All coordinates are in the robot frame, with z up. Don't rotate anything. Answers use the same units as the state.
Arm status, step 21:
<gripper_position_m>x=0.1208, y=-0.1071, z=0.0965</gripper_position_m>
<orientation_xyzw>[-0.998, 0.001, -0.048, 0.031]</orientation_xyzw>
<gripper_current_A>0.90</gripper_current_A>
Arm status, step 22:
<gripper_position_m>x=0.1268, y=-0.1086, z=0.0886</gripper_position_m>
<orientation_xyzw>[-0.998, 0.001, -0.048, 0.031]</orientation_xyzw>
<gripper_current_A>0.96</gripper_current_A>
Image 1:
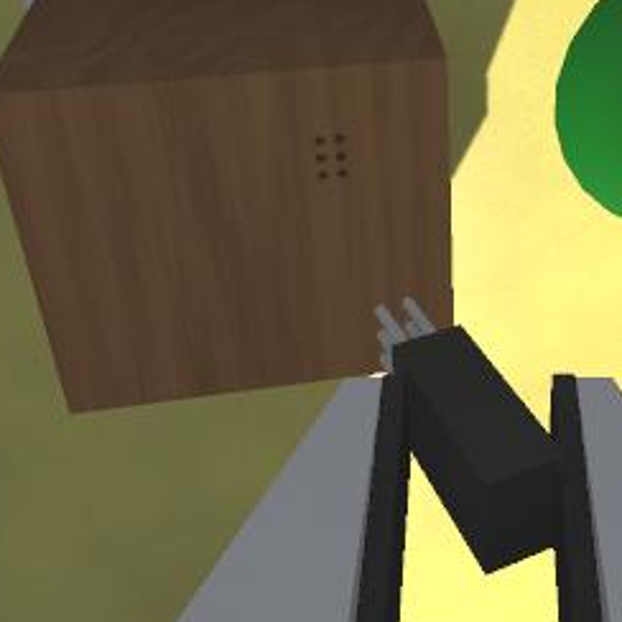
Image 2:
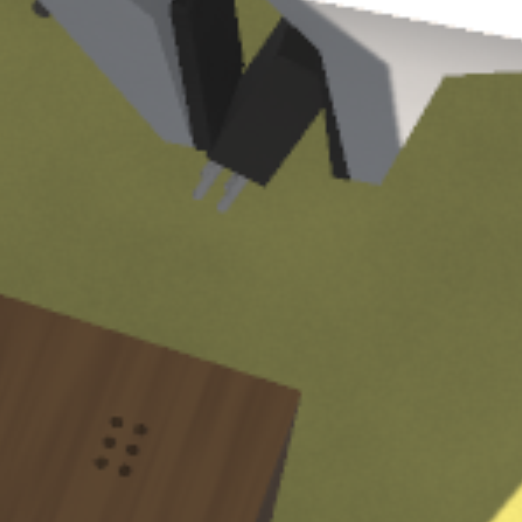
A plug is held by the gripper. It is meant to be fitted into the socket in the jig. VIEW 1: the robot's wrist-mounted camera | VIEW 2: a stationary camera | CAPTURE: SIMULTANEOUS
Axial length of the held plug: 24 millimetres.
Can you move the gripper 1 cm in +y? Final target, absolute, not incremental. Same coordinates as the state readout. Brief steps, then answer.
Now at x=0.1268, y=-0.1086, z=0.0886
Move by x=0.0000, y=0.0100, z=0.0000
x: 0.1268 + 0.0000 = 0.1268
y: -0.1086 + 0.0100 = -0.0986
z: 0.0886 + 0.0000 = 0.0886
Final answer: x=0.1268, y=-0.0986, z=0.0886
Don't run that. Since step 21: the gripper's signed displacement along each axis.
x=0.0060, y=-0.0015, z=-0.0079
